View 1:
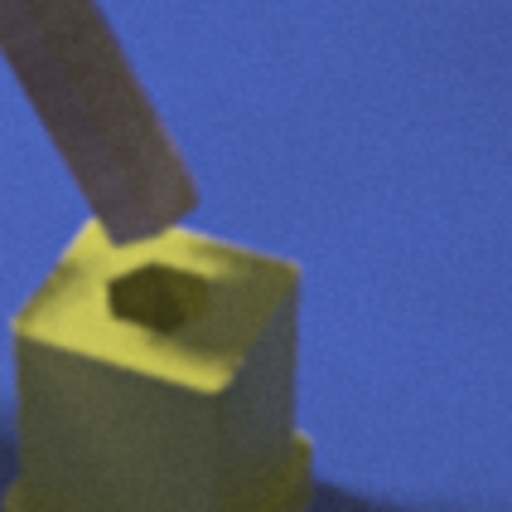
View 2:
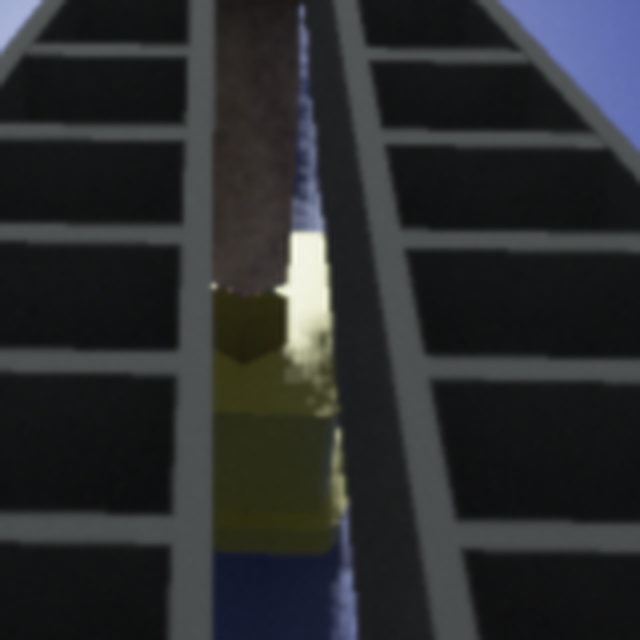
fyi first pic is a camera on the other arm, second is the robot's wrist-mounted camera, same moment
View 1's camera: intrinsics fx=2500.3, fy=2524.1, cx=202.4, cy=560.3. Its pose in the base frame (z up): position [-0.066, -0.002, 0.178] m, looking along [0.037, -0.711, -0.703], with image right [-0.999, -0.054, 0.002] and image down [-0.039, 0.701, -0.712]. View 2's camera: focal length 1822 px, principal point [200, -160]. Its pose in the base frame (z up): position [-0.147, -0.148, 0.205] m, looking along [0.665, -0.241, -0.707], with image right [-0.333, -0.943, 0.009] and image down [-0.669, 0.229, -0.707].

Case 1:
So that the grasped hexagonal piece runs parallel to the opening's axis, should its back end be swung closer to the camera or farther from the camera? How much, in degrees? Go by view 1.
Closer, 15 degrees
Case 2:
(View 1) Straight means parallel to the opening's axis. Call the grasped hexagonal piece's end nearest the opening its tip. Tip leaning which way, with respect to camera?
Toward the camera.
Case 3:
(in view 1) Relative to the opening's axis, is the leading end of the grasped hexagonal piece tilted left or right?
Right
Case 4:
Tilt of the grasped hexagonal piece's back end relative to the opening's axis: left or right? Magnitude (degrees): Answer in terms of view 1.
Left, 27 degrees
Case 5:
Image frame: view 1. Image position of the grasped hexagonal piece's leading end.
[157, 218]
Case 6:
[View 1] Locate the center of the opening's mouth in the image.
[158, 296]
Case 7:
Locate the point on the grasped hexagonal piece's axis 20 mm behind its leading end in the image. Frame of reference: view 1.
[51, 30]
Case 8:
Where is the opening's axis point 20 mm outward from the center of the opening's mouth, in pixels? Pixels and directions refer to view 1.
[155, 118]
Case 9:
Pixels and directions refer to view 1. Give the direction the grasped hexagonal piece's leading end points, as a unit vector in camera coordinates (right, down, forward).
[0.46, 0.76, 0.45]
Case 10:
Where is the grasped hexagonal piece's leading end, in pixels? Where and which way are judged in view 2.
[245, 273]
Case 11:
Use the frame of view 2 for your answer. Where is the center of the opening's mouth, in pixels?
[244, 318]
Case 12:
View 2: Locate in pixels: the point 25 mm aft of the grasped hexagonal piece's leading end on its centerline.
[254, 49]
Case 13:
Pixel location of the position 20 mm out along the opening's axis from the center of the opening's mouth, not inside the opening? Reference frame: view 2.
[249, 215]
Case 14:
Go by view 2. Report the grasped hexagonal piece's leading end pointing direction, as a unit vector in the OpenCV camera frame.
[-0.03, 0.97, 0.25]
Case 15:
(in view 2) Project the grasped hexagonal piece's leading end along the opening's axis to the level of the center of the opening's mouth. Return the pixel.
[243, 319]
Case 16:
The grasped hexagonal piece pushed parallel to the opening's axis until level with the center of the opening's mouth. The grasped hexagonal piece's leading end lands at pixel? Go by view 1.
[158, 297]
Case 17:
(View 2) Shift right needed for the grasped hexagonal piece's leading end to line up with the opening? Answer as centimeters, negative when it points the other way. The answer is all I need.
0.02
